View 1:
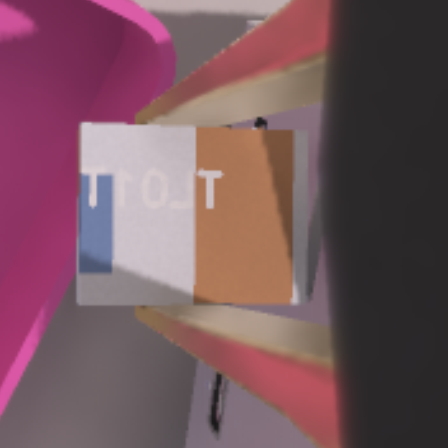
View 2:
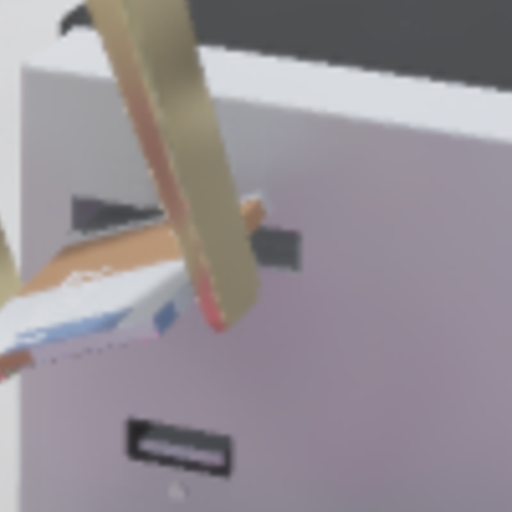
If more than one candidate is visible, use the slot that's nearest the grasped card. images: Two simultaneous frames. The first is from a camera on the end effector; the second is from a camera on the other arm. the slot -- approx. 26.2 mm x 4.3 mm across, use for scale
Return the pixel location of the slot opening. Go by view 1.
(319, 211)

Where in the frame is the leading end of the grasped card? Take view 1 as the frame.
(305, 217)

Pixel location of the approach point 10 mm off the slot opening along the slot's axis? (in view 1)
(254, 211)

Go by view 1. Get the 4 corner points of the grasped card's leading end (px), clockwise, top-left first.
(303, 132), (309, 130), (307, 303), (301, 302)

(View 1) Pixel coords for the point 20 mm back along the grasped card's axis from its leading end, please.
(166, 215)

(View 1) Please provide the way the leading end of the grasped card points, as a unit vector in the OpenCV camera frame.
[0.97, 0.01, 0.25]

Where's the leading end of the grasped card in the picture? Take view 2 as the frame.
(172, 222)

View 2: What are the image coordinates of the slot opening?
(184, 234)

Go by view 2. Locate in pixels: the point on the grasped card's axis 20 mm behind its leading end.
(99, 300)

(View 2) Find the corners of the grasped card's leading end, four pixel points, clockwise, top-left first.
(73, 237), (267, 189), (274, 207), (80, 254)

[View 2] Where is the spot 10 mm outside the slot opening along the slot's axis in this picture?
(148, 265)

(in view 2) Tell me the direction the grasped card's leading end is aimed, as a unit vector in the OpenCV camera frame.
[0.32, -0.35, 0.88]

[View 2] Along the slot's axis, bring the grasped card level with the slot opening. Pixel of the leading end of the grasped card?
(184, 212)

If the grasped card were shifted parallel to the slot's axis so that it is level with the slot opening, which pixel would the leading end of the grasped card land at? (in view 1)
(326, 217)

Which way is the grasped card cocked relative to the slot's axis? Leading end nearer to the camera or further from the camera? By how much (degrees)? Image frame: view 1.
nearer, 4 degrees

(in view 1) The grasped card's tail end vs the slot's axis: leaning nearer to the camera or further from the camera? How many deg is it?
further, 4 degrees

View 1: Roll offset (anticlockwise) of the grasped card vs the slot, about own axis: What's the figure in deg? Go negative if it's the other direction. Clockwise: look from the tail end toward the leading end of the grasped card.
23

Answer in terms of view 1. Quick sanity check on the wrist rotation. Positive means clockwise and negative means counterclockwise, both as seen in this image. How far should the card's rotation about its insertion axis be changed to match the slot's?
23°

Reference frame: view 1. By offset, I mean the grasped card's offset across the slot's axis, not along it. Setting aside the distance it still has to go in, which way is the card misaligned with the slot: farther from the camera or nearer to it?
Nearer

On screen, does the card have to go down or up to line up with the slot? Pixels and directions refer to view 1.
Up

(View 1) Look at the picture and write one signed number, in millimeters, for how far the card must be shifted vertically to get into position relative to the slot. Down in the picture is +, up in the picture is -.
-0.8 mm

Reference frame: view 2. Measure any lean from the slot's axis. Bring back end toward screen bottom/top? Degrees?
Toward screen top, 4°

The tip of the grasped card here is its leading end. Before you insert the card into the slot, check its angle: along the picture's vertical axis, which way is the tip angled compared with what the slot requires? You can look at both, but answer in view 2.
Up
